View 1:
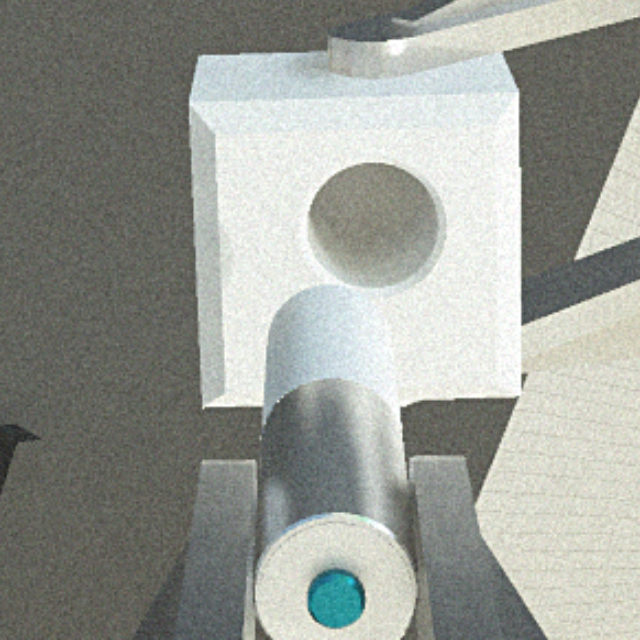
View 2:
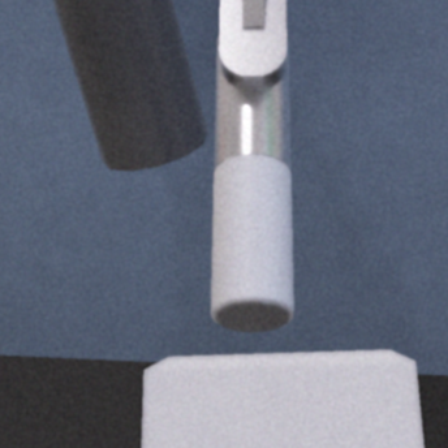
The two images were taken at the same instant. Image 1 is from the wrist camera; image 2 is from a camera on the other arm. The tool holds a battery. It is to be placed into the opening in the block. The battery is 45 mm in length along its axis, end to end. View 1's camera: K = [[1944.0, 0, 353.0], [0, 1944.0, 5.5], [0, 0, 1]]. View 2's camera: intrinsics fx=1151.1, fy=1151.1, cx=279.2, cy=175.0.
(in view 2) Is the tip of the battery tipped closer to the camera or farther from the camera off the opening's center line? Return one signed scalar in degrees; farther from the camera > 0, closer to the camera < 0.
0

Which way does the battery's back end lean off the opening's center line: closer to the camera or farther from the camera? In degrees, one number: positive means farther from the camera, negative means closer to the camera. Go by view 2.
0

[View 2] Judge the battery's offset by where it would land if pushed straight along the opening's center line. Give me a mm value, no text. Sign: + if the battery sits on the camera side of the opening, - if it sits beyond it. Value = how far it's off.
-4.3

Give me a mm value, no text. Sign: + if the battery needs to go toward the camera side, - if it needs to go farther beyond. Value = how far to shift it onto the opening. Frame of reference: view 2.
4.3

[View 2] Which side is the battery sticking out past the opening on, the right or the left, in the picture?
left

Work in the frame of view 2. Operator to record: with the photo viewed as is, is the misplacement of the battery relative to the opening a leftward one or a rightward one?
Leftward

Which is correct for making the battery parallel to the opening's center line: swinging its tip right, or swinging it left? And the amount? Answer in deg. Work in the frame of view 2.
1° right

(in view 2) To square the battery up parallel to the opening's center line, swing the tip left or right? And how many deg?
1° right
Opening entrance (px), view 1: (372, 228)
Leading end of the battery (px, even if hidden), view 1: (328, 342)
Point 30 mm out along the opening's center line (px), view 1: (387, 356)
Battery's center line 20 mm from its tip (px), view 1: (331, 437)
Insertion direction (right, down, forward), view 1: [-0.03, -0.21, 0.98]
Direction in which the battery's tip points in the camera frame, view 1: [-0.02, -0.19, 0.98]
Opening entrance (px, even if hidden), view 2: (305, 388)
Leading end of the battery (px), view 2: (252, 317)
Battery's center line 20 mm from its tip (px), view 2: (252, 182)
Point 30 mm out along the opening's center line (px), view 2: (295, 172)
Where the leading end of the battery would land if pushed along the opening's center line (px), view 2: (254, 402)
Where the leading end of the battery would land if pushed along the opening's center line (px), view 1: (327, 295)
